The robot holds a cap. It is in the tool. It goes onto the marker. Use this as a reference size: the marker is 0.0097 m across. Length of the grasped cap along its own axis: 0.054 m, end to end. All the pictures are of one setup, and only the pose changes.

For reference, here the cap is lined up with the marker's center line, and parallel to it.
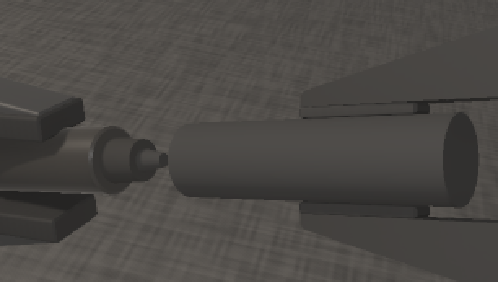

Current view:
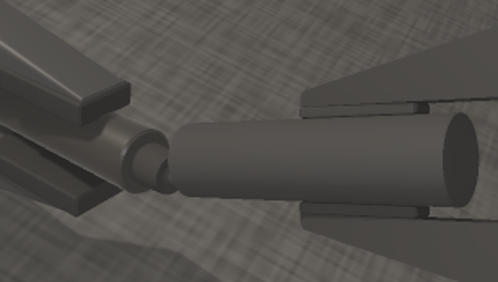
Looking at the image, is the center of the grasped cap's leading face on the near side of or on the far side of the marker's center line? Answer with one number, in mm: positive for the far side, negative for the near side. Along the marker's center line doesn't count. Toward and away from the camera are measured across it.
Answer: -5
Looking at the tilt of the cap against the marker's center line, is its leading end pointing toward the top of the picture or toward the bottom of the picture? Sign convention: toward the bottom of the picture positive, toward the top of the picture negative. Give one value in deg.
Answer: +18.4
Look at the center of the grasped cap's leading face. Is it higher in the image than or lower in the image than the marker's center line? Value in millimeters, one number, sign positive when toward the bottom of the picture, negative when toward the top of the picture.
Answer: -4
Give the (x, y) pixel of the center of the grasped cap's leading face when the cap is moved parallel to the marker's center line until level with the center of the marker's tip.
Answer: x=183, y=156

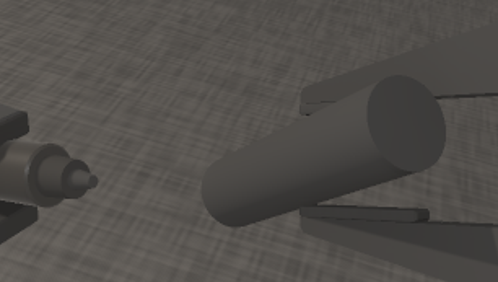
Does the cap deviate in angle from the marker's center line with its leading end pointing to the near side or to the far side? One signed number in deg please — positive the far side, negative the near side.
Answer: +26.3
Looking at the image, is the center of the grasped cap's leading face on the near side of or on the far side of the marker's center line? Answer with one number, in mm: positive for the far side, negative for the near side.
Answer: +11
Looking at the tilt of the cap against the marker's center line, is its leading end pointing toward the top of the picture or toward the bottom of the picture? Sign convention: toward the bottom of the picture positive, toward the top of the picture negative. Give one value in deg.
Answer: +14.1
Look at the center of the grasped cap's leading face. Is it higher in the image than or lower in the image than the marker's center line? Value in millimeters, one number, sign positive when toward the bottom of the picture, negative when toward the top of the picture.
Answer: -2
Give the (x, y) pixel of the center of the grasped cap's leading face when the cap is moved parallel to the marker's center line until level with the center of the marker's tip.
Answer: x=129, y=178

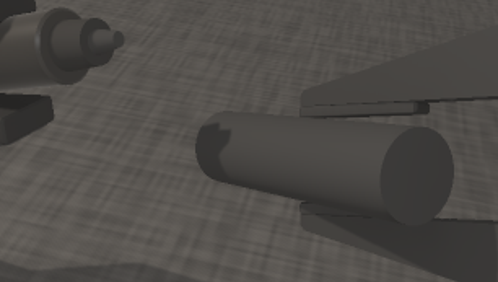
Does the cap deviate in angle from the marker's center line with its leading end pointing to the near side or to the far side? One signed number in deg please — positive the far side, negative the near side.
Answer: +21.6
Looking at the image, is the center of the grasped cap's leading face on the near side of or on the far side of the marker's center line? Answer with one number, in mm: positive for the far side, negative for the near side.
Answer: +26
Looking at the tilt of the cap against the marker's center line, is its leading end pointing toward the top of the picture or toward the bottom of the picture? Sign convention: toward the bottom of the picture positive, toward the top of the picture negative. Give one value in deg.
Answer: -3.3
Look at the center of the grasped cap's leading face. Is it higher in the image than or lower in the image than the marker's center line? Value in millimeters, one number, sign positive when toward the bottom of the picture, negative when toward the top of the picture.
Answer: +22
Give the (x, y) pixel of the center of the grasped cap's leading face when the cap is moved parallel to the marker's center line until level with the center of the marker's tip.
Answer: x=215, y=146

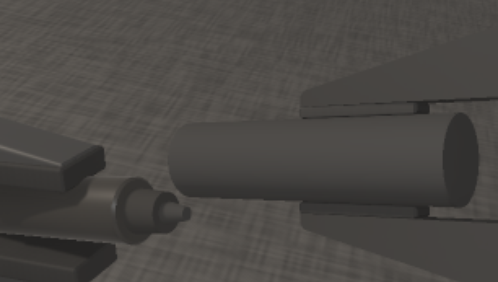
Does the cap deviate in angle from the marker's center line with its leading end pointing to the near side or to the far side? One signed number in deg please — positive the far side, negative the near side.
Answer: 0.0
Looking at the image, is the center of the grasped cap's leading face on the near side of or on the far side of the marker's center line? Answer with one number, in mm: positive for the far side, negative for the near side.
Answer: -4
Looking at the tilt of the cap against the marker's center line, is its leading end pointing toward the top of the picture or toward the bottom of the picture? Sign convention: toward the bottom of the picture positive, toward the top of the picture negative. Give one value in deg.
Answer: 0.0
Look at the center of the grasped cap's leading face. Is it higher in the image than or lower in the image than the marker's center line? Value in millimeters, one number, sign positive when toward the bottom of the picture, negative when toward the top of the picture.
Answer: -11
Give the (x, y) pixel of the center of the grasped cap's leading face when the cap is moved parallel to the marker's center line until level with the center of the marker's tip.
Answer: x=174, y=160

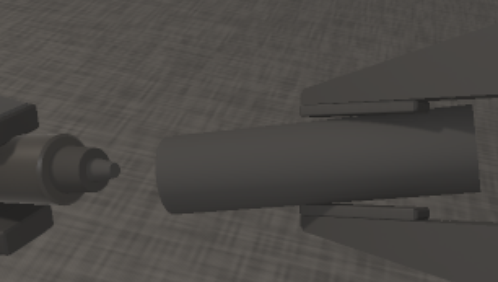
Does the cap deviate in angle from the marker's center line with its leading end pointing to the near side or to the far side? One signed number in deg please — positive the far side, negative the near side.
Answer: -20.9
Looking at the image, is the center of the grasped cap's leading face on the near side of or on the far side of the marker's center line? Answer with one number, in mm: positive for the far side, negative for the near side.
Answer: +2
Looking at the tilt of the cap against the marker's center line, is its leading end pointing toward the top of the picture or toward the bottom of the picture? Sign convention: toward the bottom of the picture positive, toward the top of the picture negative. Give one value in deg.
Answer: +5.6
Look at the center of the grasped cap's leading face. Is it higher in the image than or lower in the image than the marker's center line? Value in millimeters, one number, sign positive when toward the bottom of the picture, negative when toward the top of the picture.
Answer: +1
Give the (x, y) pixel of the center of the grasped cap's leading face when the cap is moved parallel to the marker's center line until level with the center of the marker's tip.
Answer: x=123, y=174

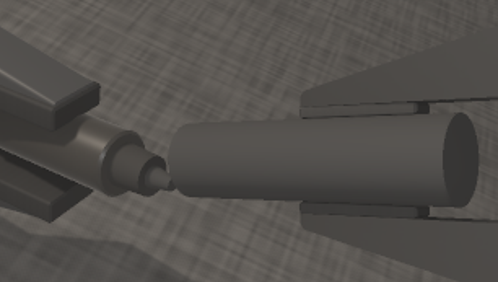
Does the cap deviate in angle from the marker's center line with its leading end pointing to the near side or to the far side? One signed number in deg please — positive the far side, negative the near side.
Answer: +6.5
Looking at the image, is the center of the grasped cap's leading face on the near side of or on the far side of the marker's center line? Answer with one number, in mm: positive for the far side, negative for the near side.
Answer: -3
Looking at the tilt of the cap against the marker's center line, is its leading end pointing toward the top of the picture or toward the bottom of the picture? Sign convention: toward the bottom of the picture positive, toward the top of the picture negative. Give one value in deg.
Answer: +15.5
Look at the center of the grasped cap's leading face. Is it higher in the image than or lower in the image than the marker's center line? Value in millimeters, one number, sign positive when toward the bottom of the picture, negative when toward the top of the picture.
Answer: -6
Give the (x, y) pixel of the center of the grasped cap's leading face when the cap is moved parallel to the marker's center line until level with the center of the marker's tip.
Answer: x=176, y=154

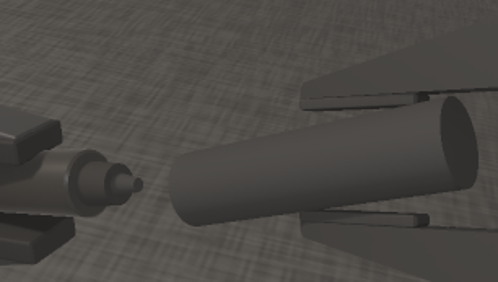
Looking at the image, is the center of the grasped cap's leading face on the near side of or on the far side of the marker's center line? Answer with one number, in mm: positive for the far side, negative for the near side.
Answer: +2
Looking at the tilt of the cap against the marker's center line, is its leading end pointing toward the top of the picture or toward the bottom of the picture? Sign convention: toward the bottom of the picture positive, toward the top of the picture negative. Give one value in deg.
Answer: +9.1
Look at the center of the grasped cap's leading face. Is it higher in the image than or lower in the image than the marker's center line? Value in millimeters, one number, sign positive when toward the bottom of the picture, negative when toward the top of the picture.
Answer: +1
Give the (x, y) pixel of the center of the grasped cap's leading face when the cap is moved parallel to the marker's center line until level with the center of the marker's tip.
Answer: x=144, y=188
